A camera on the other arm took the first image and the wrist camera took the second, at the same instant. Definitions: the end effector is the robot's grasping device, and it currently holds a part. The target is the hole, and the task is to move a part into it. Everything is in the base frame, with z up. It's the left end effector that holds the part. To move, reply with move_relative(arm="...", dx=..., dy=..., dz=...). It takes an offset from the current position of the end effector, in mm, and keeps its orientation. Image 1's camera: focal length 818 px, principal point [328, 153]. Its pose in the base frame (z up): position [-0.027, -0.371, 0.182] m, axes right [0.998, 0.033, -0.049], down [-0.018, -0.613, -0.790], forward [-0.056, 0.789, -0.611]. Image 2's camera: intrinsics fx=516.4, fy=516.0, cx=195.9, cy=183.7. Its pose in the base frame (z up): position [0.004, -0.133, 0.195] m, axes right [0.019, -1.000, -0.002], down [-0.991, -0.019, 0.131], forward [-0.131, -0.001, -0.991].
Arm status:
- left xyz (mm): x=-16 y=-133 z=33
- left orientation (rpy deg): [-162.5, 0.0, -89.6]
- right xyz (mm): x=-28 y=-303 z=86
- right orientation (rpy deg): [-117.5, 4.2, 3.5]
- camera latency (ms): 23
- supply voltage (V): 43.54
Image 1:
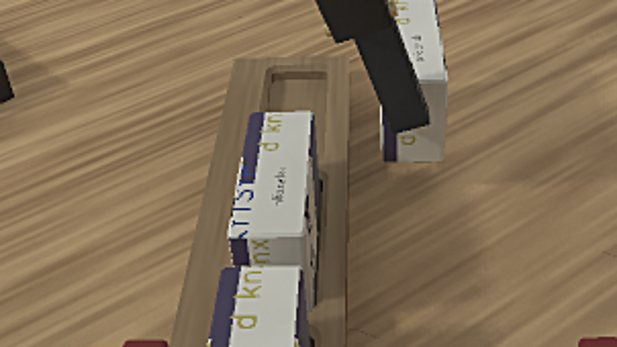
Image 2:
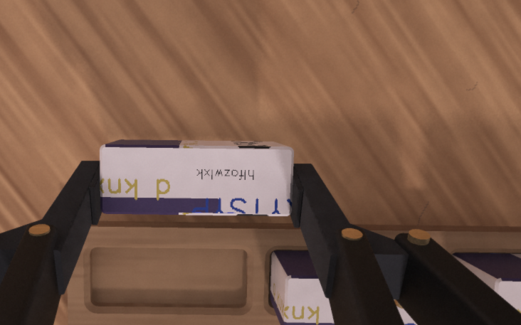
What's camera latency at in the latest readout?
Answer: 23 ms

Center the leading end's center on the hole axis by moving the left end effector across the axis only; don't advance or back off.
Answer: move_relative(arm="left", dx=-41, dy=10, dz=0)
